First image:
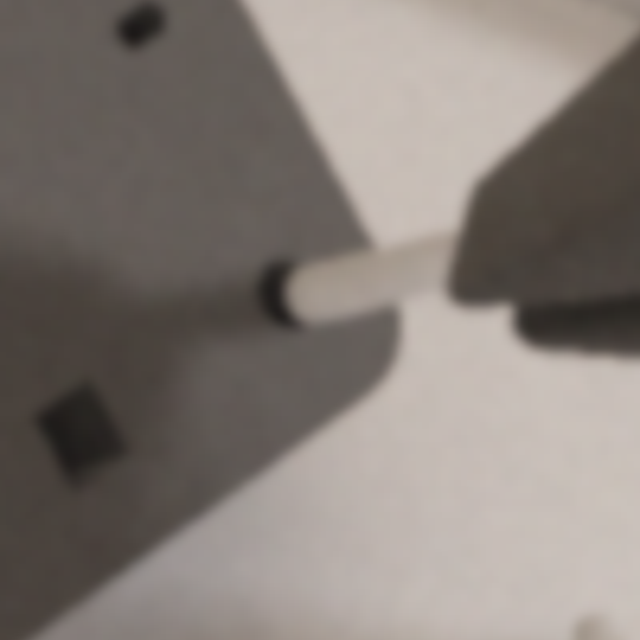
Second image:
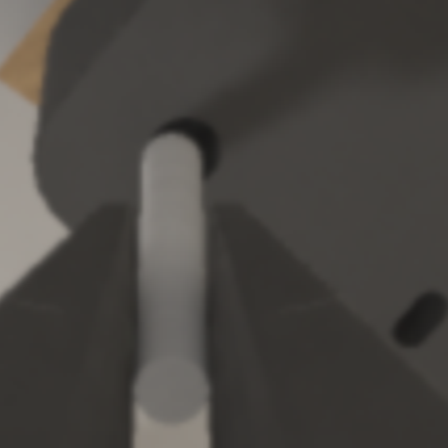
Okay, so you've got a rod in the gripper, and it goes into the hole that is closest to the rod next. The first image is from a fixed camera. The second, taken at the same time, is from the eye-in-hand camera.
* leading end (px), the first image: (311,295)
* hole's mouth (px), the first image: (286,294)
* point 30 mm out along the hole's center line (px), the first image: (545,200)
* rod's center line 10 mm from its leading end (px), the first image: (394,273)
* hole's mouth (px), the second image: (185,151)
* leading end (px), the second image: (171,161)
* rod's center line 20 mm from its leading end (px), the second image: (171,280)
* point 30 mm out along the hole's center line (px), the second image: (195,368)
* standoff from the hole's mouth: 1.7 mm
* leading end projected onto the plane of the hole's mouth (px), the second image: (171,151)
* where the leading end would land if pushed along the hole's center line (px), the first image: (297,300)
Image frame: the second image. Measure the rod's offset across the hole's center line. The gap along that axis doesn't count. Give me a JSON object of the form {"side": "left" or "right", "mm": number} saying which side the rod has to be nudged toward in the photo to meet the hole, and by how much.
{"side": "right", "mm": 1.1}
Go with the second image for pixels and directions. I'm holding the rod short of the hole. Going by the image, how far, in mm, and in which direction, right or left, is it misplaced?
1.1 mm, left
